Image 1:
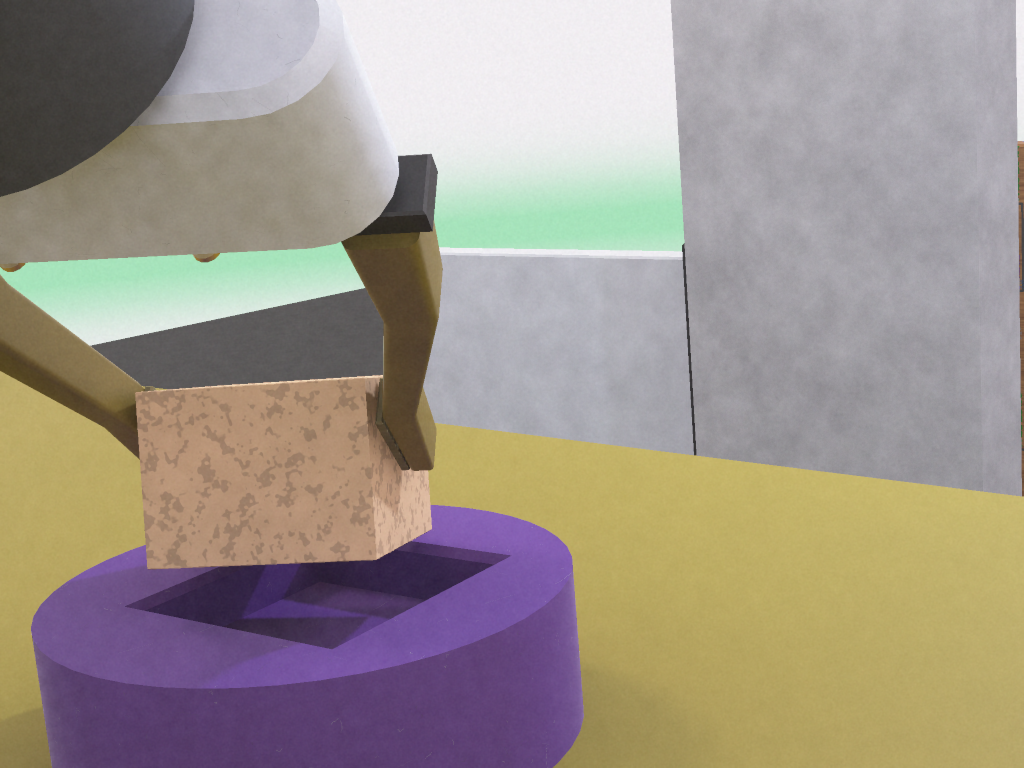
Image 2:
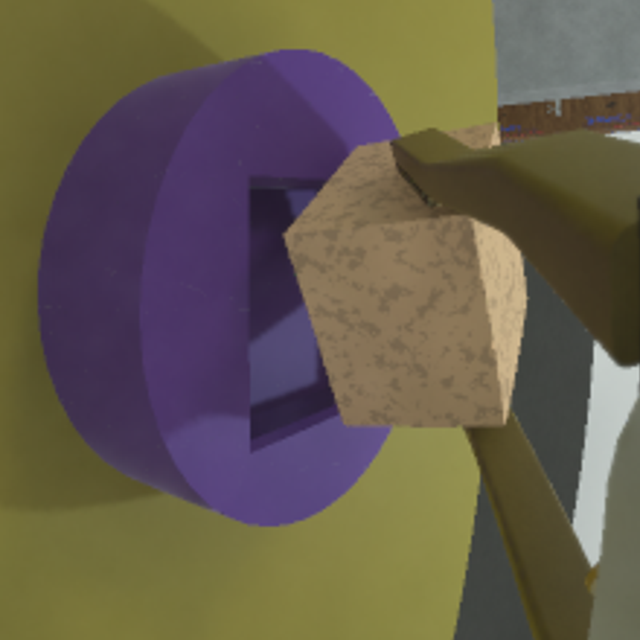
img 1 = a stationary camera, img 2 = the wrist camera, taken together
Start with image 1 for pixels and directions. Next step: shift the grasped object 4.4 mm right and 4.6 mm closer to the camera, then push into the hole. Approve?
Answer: Not yet. Tilt the grasped object's rear end 3° left and 10° closer to the camera, pivoting on its leading end. Turn it 26° clockwise, as seen from its rear end. Then make that move, and slide it straight in.
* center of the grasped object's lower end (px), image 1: (298,548)
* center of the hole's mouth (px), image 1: (321,580)
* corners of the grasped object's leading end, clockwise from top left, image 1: (147,569), (232,538), (432,529), (376,560)
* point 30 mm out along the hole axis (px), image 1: (307,451)
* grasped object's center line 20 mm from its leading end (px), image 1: (292,460)
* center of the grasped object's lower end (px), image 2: (352,278)
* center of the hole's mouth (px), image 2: (328,302)
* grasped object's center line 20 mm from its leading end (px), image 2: (430,272)
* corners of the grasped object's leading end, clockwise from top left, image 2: (356,146), (398,307), (343,425), (282,235)
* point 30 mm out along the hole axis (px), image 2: (439,309)
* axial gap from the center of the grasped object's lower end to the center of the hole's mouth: 6.7 mm
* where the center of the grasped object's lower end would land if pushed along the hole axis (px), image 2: (329,277)
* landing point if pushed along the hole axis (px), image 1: (301,576)
